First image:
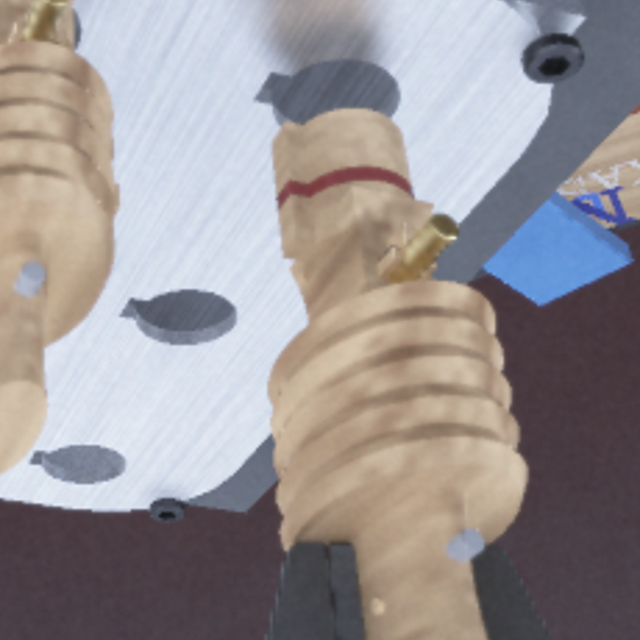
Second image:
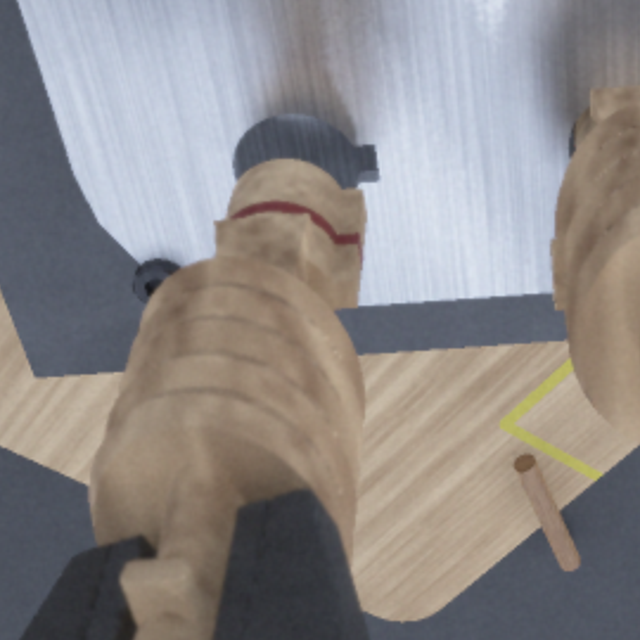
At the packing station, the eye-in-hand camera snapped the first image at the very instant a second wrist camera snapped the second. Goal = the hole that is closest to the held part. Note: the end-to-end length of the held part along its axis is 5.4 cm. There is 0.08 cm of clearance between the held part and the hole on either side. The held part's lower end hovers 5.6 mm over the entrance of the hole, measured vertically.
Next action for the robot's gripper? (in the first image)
It's lined up and straight, so guide it straight in.
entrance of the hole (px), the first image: (336, 103)
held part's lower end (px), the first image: (345, 144)
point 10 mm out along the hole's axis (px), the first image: (347, 182)
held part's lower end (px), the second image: (289, 205)
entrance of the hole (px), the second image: (296, 169)
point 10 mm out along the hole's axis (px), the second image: (284, 228)
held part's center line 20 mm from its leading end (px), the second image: (261, 347)
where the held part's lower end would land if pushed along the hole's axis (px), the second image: (296, 172)
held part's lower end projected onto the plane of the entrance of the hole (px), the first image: (339, 100)
